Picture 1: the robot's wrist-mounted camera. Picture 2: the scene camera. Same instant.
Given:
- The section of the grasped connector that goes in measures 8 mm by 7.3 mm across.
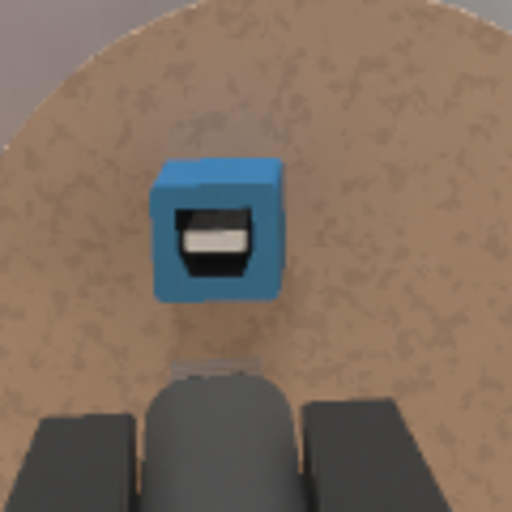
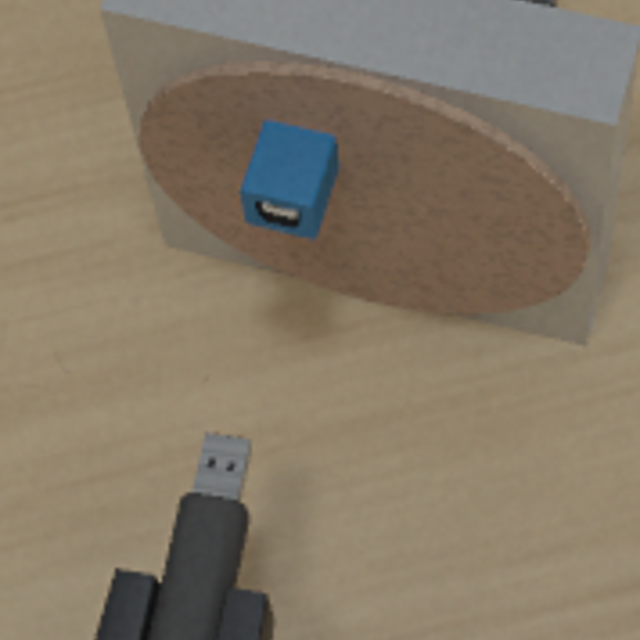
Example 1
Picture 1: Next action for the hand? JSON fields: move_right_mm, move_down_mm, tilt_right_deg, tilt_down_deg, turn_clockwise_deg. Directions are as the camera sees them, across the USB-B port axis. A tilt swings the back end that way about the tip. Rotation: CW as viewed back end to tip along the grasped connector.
{"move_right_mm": -3.6, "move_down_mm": -4.0, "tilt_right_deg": -5, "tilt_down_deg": 0, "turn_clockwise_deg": 0}
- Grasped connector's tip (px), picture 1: x=217, y=397
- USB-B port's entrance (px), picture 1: x=215, y=243
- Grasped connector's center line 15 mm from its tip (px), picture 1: x=220, y=453
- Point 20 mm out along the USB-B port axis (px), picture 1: x=199, y=289
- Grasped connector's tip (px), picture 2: x=230, y=442
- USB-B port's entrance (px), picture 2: x=278, y=215
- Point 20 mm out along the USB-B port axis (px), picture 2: x=246, y=313
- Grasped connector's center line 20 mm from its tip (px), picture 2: x=206, y=548
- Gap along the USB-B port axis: 43 mm
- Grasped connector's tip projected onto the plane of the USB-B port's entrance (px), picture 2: x=298, y=230
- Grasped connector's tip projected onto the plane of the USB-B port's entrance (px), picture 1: x=248, y=279
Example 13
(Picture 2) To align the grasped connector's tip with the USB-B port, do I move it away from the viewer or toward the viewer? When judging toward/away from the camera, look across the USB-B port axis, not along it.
Toward
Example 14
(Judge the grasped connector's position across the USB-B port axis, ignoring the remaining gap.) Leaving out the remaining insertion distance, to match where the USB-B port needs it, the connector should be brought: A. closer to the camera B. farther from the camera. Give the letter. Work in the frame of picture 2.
A
